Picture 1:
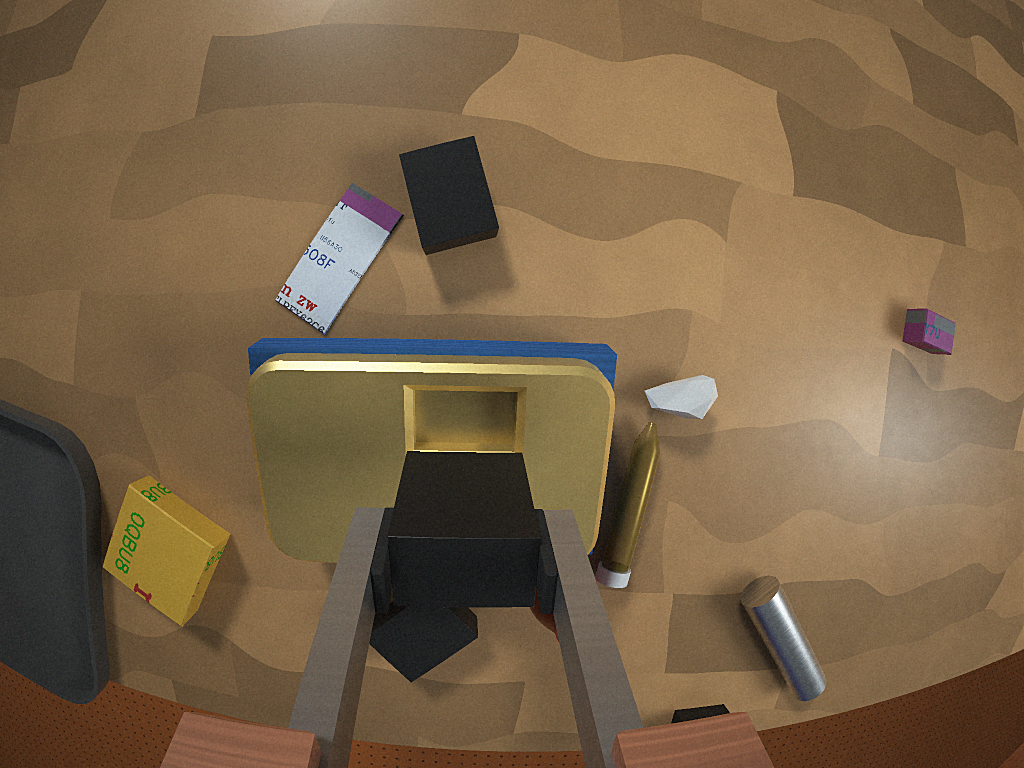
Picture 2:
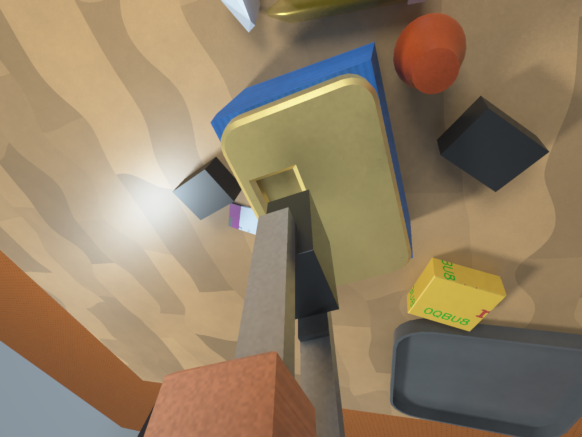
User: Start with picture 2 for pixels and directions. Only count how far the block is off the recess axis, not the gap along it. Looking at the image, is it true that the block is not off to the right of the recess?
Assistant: No
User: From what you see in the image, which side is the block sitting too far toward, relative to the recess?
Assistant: The right
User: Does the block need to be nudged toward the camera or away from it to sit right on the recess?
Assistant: Away from it
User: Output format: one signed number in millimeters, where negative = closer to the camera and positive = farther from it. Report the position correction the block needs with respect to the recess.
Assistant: 2.4
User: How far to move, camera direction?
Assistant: 2.4 mm away from the camera.
